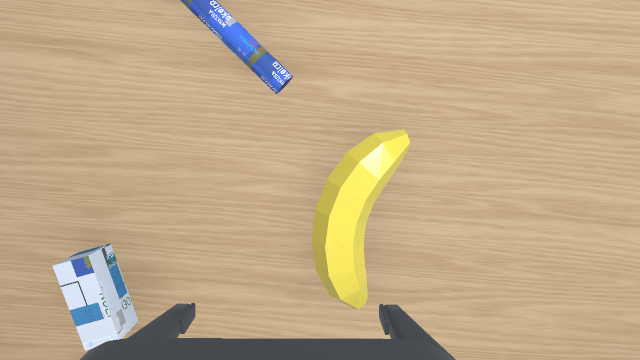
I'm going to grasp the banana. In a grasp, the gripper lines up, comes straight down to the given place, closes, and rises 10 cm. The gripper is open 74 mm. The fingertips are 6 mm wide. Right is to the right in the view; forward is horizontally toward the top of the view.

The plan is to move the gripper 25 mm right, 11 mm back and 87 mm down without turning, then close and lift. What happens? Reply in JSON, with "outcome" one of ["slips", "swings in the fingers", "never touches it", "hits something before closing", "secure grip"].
{"outcome": "never touches it"}

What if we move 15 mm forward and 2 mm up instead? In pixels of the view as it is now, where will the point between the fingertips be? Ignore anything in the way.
(286, 275)

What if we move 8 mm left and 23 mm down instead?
(273, 287)

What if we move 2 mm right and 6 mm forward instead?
(292, 294)

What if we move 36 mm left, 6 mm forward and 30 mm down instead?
(215, 270)

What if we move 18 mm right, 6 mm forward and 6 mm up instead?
(331, 301)

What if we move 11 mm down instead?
(289, 298)

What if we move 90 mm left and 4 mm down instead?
(69, 306)
